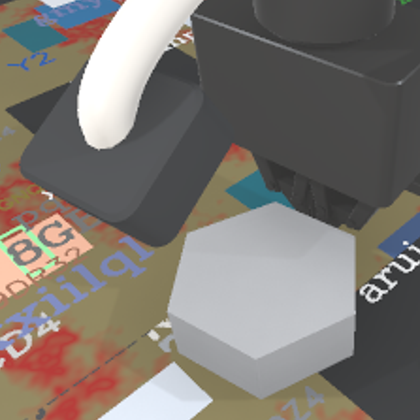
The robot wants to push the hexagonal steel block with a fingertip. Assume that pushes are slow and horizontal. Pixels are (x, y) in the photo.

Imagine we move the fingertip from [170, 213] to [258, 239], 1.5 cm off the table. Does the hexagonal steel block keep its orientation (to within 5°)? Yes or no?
No
